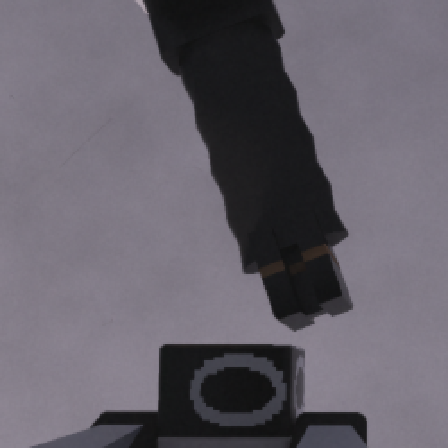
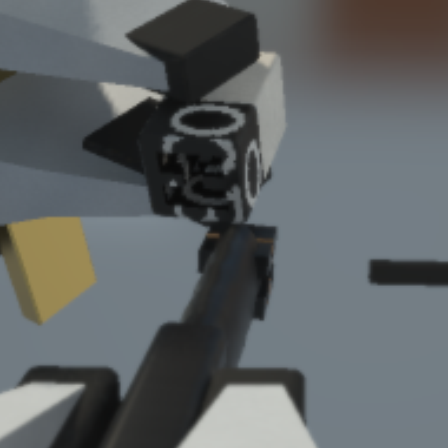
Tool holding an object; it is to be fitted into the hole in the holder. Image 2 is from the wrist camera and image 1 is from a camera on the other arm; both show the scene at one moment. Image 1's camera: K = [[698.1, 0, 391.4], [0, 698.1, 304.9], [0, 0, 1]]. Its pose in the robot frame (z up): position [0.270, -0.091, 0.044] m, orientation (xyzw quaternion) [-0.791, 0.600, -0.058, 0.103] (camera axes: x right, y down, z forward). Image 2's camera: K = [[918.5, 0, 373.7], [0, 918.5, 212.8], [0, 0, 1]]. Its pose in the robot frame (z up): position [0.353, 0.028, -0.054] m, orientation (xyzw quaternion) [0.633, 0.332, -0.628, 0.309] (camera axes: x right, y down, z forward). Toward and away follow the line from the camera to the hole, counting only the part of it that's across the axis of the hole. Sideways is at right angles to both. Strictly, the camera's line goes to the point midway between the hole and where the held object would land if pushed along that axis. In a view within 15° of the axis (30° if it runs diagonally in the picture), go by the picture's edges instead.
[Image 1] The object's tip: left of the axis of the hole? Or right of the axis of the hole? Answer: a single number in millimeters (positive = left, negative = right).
-9.0
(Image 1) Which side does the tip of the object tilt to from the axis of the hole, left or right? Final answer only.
right
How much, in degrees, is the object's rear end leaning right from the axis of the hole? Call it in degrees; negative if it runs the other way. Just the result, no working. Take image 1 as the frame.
-18
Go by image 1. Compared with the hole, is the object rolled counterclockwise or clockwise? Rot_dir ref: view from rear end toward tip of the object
clockwise
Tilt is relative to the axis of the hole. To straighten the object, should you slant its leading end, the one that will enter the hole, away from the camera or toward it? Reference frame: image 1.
away
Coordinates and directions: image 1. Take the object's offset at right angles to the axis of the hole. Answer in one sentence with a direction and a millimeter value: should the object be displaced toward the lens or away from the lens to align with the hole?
It should be displaced 5.9 mm toward the lens.
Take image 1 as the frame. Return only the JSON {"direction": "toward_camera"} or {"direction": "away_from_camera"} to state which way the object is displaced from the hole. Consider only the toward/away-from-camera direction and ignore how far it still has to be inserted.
{"direction": "away_from_camera"}
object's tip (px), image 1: (316, 314)
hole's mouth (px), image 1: (238, 345)
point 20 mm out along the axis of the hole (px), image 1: (242, 170)
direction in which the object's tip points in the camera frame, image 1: [0.34, 0.91, -0.22]
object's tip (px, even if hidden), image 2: (243, 252)
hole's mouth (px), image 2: (193, 181)
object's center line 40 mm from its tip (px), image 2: (187, 405)
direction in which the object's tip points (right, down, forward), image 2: [-0.01, -0.31, 0.95]
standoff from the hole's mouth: 4.1 mm
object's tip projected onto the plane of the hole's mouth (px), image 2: (251, 233)
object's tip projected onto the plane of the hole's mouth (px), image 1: (316, 347)
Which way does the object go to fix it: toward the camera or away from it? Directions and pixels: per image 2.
Toward the camera, 4.3 mm.
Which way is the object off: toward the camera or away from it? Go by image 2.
Away from the camera, 4.3 mm.
